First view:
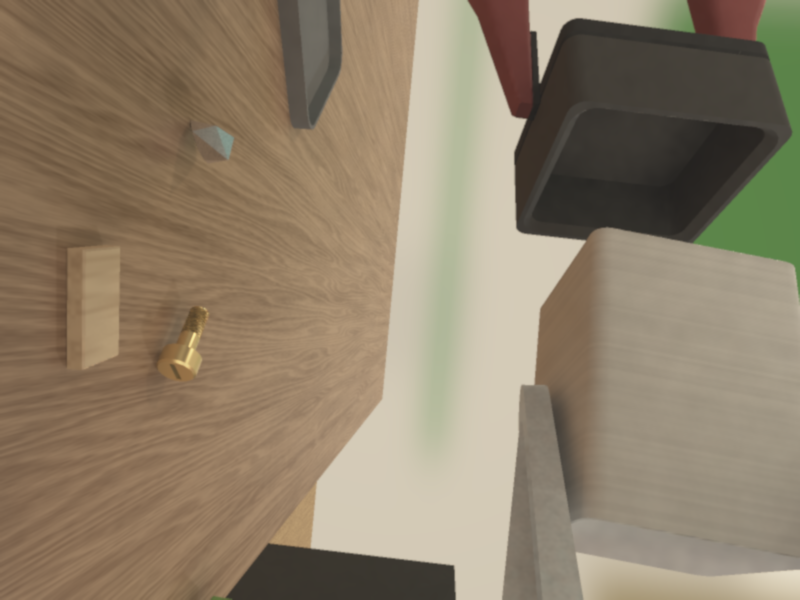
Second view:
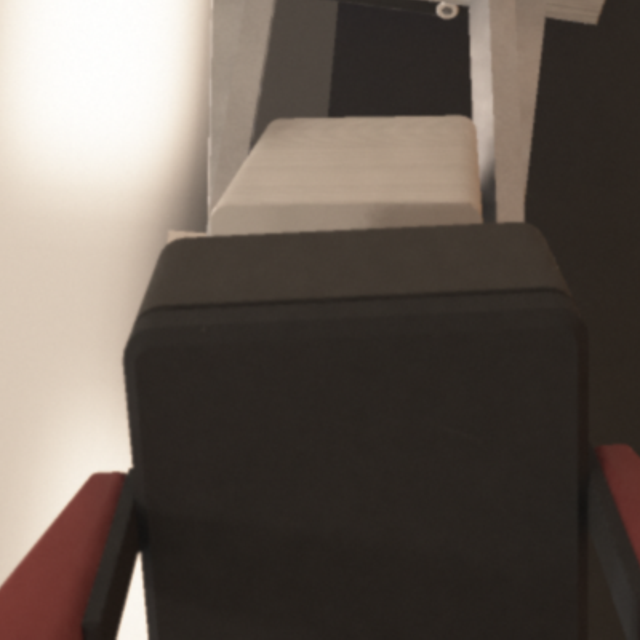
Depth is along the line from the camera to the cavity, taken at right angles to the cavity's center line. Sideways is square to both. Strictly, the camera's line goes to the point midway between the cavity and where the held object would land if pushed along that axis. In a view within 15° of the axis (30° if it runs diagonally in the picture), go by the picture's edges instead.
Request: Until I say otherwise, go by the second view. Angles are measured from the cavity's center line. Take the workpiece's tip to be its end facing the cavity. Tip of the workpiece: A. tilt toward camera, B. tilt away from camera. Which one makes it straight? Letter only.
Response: B
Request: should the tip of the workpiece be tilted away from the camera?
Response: yes
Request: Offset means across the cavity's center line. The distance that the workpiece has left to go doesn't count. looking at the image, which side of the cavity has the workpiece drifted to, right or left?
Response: left
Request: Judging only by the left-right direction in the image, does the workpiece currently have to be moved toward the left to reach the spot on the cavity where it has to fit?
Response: No
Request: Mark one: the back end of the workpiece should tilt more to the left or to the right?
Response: left
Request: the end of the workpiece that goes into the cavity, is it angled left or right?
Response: left
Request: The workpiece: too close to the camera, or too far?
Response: Too far
